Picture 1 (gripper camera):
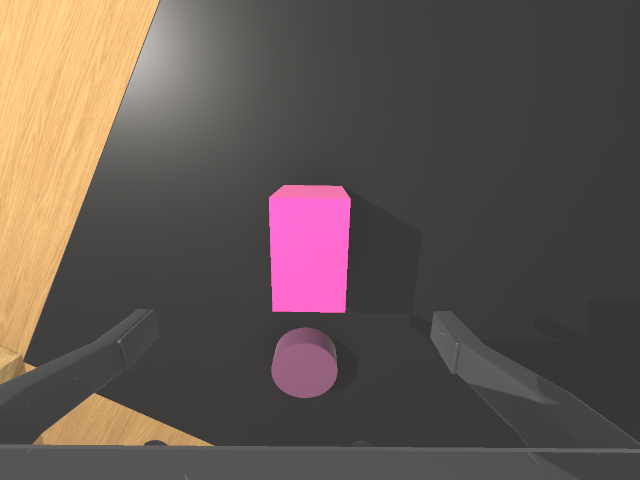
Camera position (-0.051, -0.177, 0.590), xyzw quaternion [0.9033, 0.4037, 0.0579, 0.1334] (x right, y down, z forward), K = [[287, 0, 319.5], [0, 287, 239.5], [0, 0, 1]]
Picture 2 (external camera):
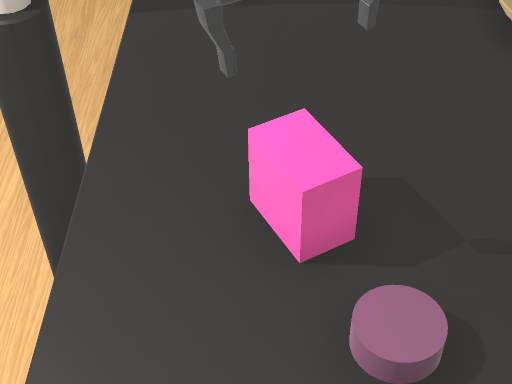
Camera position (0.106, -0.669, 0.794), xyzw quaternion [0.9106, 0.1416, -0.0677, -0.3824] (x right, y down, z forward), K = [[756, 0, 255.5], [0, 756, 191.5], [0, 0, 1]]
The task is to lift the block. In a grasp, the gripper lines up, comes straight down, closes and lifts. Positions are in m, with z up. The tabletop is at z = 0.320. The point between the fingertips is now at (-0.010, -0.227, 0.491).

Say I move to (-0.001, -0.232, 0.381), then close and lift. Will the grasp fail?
No

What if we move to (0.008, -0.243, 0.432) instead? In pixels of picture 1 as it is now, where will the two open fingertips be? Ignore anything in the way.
(217, 302) and (391, 303)

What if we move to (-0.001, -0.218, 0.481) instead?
(201, 311) and (452, 313)

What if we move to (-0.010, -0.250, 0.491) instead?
(123, 354) and (386, 356)

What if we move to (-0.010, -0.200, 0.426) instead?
(246, 234) and (428, 235)

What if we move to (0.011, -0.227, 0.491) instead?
(198, 356) and (462, 358)

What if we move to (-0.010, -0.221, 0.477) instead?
(184, 296) and (430, 297)

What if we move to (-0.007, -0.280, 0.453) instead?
(140, 342) and (332, 344)

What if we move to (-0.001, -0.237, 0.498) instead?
(150, 361) and (430, 363)
